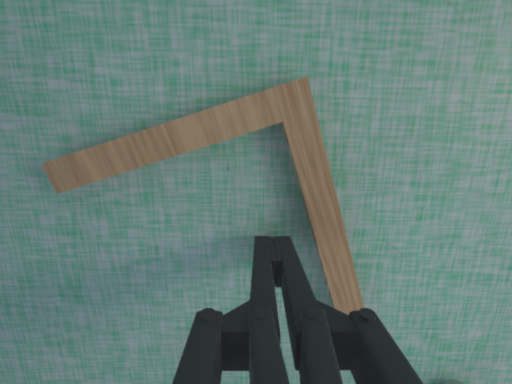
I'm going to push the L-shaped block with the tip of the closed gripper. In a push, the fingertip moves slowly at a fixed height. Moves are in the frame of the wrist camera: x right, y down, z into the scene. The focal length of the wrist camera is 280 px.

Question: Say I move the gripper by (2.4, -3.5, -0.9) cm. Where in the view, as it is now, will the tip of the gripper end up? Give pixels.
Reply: (324, 177)

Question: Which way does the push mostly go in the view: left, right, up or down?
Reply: up

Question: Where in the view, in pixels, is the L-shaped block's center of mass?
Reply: (257, 188)

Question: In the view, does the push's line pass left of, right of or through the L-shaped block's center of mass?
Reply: Right of it

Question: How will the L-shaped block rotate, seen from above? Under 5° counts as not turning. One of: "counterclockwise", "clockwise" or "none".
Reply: counterclockwise

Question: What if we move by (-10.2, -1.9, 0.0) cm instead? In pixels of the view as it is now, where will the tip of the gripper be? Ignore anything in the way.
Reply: (65, 209)
